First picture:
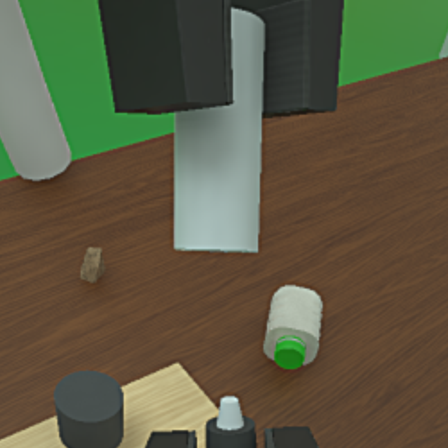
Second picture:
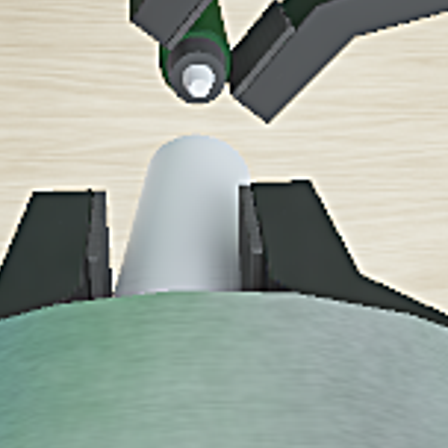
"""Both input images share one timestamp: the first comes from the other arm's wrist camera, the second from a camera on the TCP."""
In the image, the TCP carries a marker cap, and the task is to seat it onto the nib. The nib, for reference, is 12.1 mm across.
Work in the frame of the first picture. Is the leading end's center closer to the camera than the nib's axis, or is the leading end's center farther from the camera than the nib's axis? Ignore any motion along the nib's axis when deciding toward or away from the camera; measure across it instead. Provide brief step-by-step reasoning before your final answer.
The first picture: leading end at (216,251), nib at (229,399)
The second picture: leading end at (198,180), nib at (199,88)
Let g be the gap along the axis, d the offset away from the first picture's camera, and s the offset to the right in the first picture
s ≈ -1.7 mm
In the first picture it looks 30.6 mm out along the axis: 0.93 g + 0.37 d = 30.6
In the second picture it looks -2.1 mm across the axis (right is positive): -0.71 d - 0.7 s = -2.1
Solving: g = 31.1 mm, d = 4.6 mm
So: farther
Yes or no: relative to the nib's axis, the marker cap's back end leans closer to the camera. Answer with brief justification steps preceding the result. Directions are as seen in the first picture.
If it were straight, the marker cap would be seen about 82° from end-on
It's seen about 90° from end-on
Its back end leans 90 - 82 = 8° farther from the camera, so its leading end points closer to the camera
So: no
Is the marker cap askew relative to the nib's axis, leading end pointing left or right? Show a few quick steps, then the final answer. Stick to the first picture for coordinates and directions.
Leading end at (216,251)
20 mm back along its center line: (218,147)
If it were straight, that would be at (212,146)
The difference has a component of 5.1 px right
At about 5.11 px/mm, that's 5.1 / 5.11 = 1.0 mm
Its back end leans asin(1.0 / 20) = 3° that way, so its leading end points left
So: left
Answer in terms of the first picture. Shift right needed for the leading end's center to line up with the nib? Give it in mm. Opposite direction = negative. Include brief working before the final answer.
Leading end at (216,251), nib at (229,399)
Gap along the axis ≈ 31.1 mm
Pushed straight on, it lands at (221,392)
Its miss has a component of 7.6 px left
Scale that way ≈ 4.54 px/mm
Offset = 7.6 / 4.54 = 1.7 mm
So: 1.7
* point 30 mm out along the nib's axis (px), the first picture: (225,259)
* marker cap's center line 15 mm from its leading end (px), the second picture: (189,229)
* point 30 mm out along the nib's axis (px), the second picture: (207,151)
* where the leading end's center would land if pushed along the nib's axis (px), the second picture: (191,111)
